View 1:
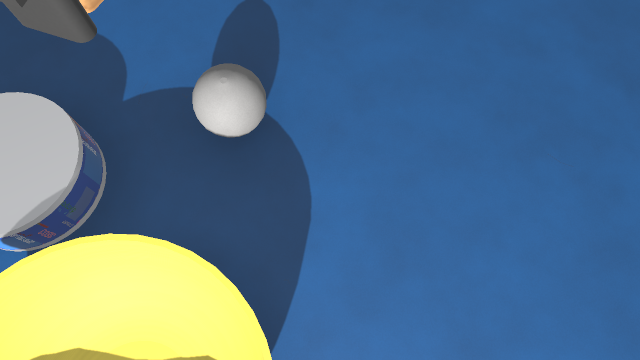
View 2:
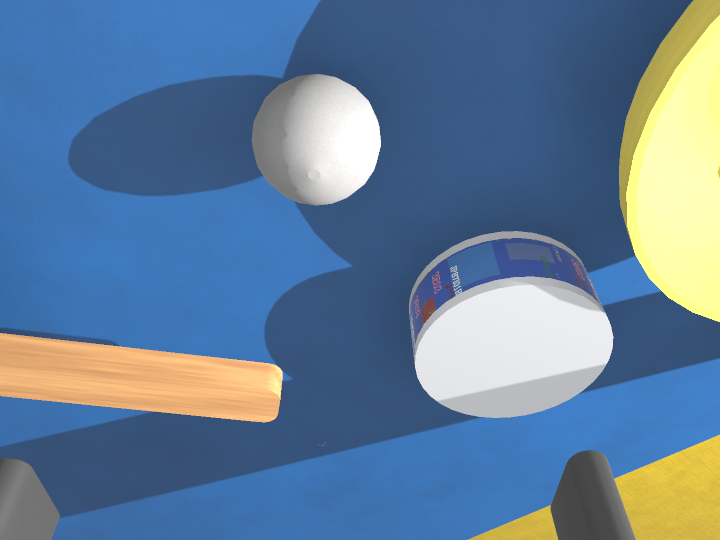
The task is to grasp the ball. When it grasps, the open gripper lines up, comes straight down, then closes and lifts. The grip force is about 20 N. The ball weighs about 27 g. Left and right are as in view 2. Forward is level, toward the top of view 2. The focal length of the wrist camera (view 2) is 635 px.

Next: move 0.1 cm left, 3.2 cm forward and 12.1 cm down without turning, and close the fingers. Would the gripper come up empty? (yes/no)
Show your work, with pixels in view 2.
Open fingertips: [149, 82] and [477, 80]
Their height above the table: 2.9 cm
Way in: clear.
The fingers overlap it by 1.2 cm from their tips.
They meet a corner or a slope.
That's too steep for friction to hold.
Answer: yes
